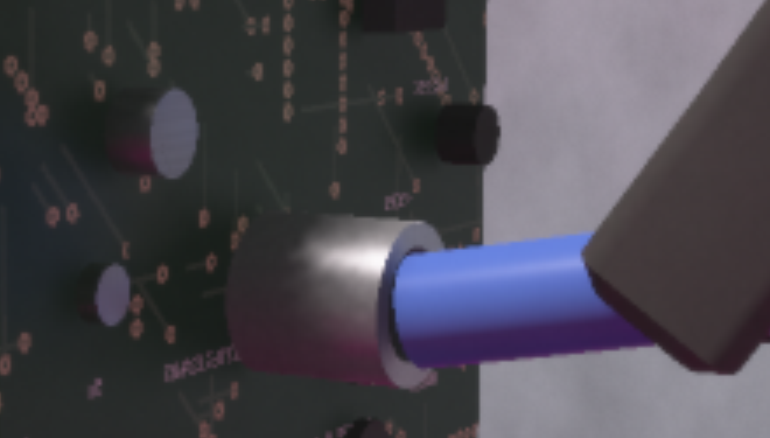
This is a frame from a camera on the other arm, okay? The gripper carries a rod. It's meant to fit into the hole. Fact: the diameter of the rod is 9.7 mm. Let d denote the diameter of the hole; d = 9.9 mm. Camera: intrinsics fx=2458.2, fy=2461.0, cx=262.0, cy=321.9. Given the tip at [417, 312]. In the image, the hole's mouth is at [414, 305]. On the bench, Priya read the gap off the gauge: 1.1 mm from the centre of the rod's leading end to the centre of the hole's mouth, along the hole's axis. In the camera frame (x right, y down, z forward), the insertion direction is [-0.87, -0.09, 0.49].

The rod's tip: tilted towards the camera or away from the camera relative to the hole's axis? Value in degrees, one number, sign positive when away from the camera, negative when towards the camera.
-2
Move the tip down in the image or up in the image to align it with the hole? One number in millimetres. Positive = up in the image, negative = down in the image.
0.5
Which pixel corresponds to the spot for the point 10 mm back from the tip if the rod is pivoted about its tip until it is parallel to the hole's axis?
[527, 322]
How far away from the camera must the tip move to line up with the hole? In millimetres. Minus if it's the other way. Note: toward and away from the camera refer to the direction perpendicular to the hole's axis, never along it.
1.4
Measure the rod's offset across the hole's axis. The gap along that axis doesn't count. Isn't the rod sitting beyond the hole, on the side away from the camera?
No
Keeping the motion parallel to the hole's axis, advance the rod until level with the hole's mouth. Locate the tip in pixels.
[406, 310]
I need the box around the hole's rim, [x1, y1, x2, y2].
[387, 246, 439, 363]
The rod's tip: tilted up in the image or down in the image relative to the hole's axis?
down
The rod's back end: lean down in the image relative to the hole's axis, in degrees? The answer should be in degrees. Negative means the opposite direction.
-11
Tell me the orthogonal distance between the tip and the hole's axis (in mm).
1.5
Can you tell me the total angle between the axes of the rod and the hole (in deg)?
11
